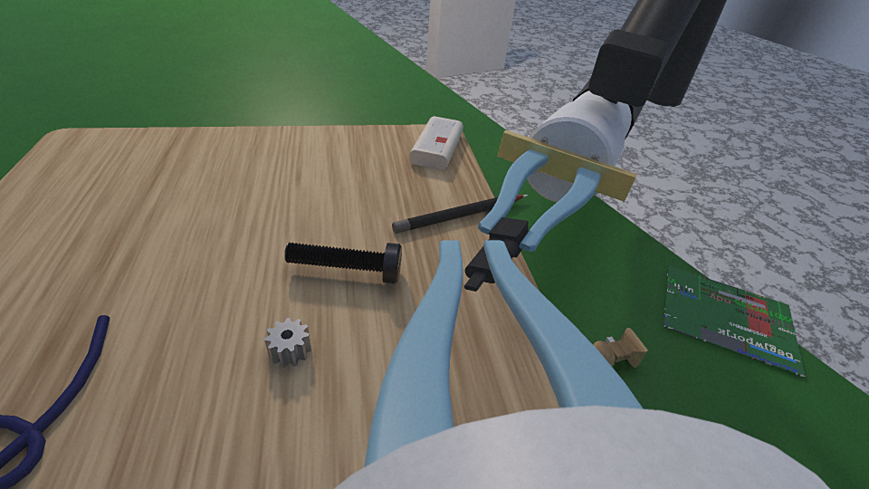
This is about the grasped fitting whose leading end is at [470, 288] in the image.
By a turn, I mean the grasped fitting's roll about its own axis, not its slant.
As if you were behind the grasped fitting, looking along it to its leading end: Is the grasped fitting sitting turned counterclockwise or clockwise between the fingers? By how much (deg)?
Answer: 15.6° clockwise
